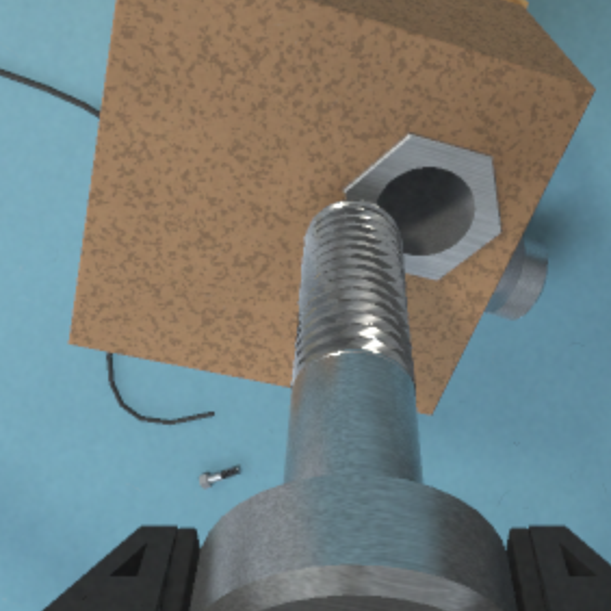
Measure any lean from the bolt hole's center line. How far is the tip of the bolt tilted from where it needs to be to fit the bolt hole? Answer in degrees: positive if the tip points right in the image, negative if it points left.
+3°
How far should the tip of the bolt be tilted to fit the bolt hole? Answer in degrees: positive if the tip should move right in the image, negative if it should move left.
-3°
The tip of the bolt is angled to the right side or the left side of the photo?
It is angled to the right side.
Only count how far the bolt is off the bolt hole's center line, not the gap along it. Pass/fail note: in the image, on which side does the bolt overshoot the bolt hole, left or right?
Left
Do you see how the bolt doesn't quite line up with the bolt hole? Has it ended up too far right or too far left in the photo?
It's ended up too far left.
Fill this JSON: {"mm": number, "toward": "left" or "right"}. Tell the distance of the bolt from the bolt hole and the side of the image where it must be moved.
{"mm": 15.4, "toward": "right"}
